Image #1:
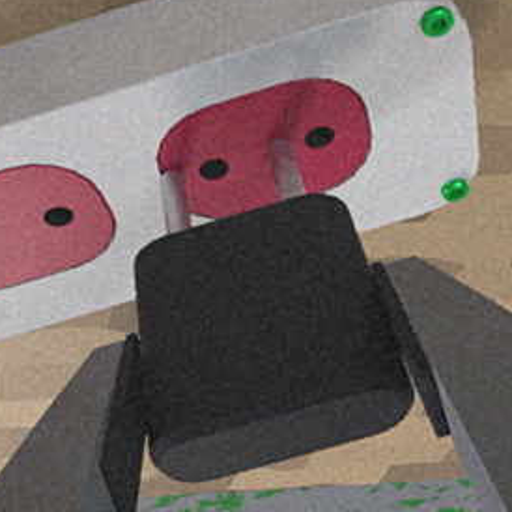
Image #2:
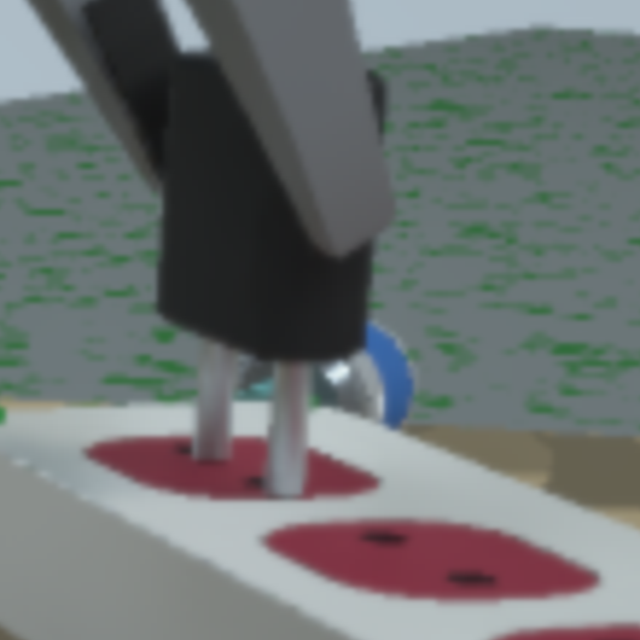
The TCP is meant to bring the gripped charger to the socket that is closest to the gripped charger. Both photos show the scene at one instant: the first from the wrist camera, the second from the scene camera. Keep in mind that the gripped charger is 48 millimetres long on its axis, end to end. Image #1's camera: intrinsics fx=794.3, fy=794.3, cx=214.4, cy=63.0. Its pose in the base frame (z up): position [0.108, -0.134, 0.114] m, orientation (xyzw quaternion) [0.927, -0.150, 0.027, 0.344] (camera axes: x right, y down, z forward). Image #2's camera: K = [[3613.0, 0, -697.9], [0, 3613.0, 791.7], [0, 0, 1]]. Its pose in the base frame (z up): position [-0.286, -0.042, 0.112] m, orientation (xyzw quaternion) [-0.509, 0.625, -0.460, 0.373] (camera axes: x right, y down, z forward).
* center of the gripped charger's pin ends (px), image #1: (224, 161)
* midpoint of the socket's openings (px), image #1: (266, 153)
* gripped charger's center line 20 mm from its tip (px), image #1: (245, 256)
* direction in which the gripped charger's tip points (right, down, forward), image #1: [-0.15, -0.63, 0.77]
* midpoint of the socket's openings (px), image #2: (229, 466)
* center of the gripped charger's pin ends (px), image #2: (246, 478)
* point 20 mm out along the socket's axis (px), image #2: (242, 298)
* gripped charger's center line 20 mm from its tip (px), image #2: (259, 308)
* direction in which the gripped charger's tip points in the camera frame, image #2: [0.00, 0.95, 0.30]
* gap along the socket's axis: 0.2 mm
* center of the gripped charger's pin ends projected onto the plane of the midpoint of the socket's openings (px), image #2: (246, 479)
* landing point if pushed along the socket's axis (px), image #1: (224, 160)
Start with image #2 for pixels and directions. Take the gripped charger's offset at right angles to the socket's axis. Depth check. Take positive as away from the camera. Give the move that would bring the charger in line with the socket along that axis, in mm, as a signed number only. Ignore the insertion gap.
+7.1
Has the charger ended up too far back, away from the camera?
No
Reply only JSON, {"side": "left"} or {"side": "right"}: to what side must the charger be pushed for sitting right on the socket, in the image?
{"side": "left"}
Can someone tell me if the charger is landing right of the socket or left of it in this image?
It's landing right of it.
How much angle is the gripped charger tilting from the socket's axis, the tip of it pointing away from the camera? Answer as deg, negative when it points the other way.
0
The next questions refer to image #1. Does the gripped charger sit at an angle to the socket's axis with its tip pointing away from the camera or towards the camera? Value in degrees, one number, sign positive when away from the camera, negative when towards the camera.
0
